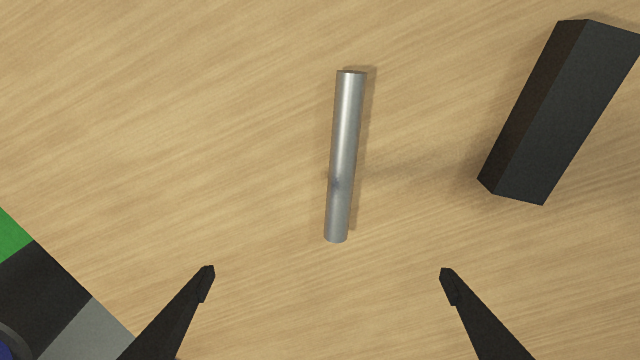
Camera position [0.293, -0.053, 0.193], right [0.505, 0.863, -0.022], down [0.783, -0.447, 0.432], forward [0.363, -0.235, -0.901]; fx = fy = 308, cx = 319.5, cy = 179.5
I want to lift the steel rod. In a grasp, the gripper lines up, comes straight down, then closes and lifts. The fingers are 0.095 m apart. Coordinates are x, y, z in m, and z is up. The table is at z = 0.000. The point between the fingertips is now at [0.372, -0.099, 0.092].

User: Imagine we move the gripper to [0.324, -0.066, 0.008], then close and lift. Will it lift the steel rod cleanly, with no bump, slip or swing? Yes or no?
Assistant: Yes

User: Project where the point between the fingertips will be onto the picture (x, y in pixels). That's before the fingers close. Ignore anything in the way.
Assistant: [335, 95]

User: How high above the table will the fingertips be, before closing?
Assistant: 0.008 m

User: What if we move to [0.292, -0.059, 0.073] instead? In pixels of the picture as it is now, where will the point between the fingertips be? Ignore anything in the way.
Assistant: [311, 37]

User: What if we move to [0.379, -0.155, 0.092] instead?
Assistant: [230, 325]
